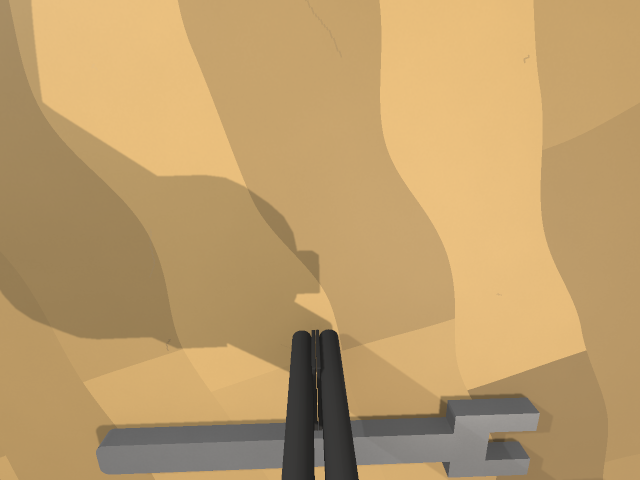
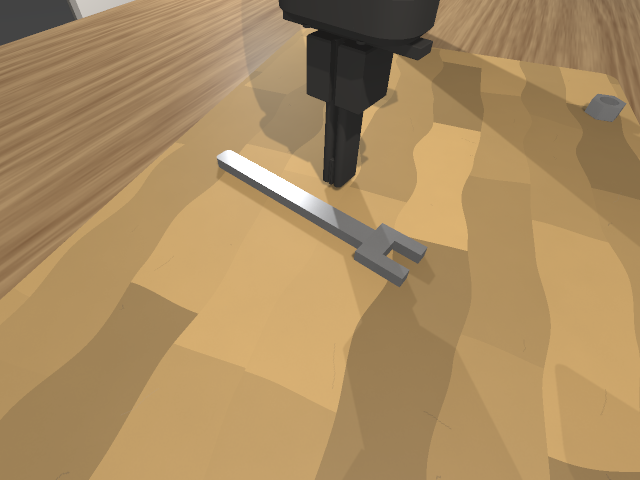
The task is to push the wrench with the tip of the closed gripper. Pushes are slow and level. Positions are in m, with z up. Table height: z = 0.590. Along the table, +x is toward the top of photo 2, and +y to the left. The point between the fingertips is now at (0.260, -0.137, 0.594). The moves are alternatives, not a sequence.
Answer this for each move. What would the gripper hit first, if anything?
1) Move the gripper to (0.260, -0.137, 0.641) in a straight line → Nothing
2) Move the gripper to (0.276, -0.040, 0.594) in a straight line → The wrench
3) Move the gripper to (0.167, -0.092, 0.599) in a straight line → The wrench
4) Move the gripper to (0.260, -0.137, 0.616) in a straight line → Nothing
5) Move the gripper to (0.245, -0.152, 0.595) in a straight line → Nothing
